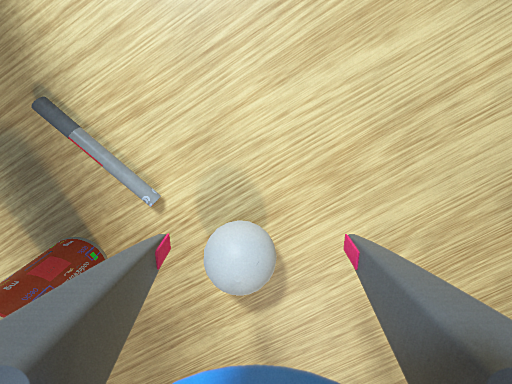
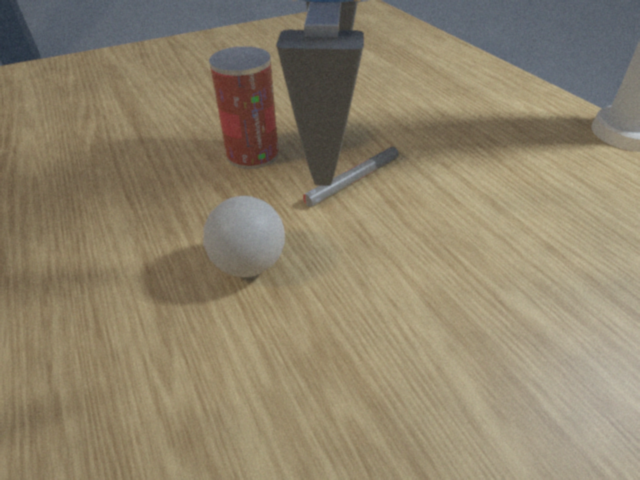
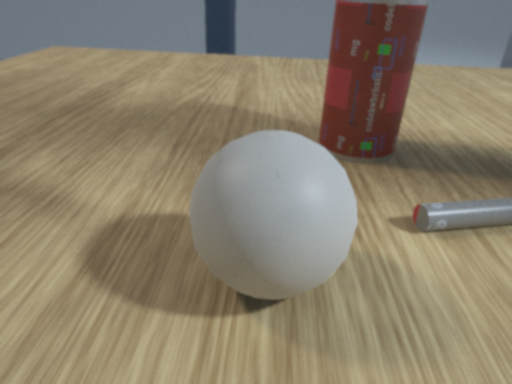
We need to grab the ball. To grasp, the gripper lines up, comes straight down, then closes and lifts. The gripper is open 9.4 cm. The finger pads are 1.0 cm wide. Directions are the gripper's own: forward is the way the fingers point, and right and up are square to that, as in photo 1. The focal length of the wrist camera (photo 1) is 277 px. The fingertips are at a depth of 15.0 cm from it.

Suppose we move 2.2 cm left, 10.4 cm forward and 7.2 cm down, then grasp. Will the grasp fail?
No
